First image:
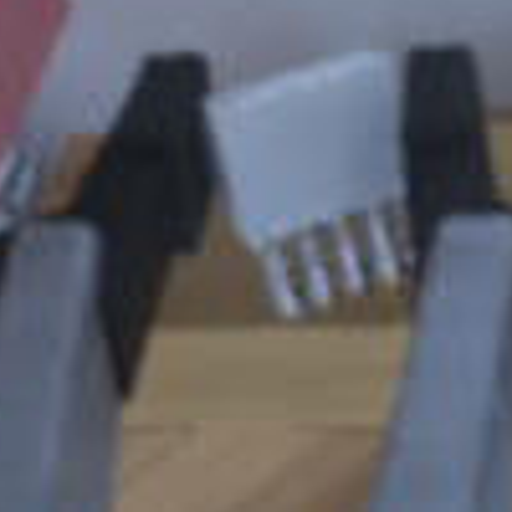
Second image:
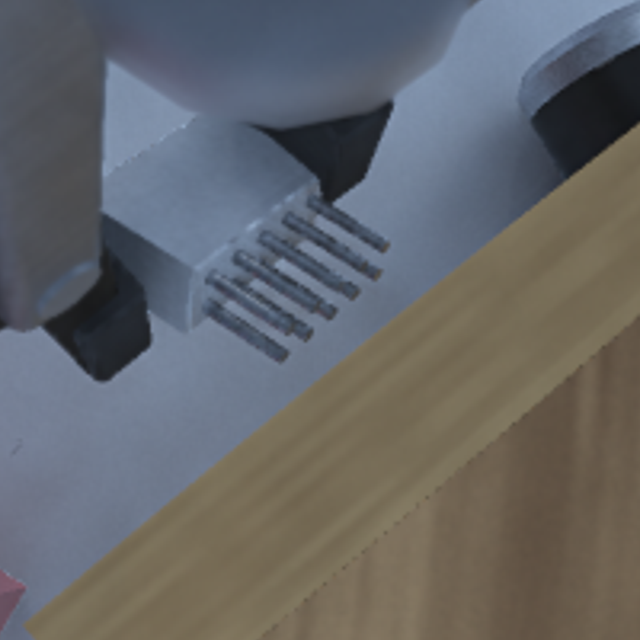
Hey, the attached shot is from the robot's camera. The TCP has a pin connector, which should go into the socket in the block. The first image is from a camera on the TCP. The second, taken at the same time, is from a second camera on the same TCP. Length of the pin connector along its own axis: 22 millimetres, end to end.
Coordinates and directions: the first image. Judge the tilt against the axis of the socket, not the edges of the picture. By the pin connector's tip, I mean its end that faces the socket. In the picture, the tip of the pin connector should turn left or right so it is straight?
left

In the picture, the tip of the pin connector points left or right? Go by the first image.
right

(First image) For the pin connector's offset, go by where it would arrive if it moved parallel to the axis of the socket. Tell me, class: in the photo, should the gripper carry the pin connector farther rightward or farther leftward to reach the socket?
It should carry it farther rightward.

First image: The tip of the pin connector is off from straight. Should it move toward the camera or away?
away

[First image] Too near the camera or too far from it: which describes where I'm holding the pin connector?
Too near the camera.

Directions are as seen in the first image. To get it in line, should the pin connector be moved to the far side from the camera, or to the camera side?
To the far side from the camera, 7 mm.
